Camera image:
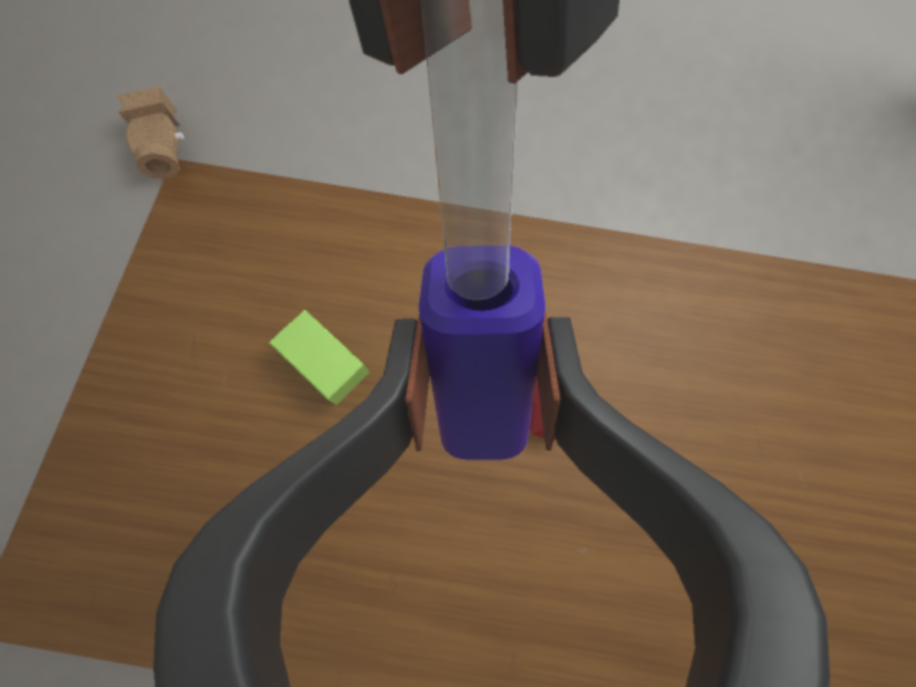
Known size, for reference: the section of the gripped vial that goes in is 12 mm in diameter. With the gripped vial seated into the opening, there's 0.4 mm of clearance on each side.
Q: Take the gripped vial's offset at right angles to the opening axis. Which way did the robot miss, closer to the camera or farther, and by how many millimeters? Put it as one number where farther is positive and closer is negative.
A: -2 mm

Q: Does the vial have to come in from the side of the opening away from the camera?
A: No

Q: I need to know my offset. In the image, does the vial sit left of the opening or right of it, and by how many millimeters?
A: Left of it, 1 mm

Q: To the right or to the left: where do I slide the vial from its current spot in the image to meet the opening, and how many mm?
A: To the right, 1 mm

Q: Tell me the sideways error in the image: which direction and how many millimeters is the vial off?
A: Left, 1 mm

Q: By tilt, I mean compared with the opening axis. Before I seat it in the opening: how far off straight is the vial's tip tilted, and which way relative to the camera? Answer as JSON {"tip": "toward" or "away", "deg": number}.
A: {"tip": "away", "deg": 2}
